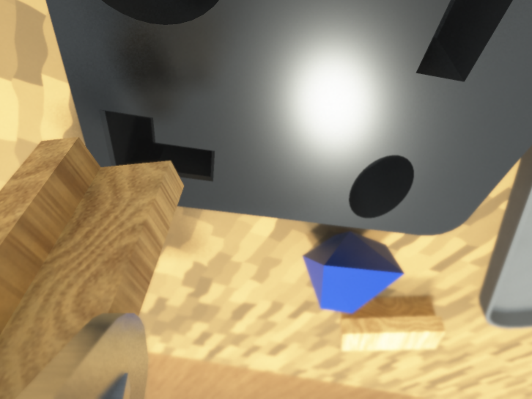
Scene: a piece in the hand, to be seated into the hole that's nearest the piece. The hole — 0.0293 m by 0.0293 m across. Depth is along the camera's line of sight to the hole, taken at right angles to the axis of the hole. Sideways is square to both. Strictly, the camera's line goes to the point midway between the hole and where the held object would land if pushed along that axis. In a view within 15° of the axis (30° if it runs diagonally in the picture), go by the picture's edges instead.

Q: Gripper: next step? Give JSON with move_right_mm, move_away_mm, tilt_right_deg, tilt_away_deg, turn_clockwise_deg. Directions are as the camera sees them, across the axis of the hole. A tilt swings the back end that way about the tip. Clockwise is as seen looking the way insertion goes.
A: {"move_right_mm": 6.7, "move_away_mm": 12.1, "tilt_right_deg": 2, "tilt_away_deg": -1, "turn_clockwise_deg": 20}
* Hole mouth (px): (162, 159)
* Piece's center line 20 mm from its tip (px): (88, 249)
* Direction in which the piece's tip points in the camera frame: [0.04, -0.71, 0.71]
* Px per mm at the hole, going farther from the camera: 2.3
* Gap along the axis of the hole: 21.6 mm
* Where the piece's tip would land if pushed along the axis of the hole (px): (150, 122)
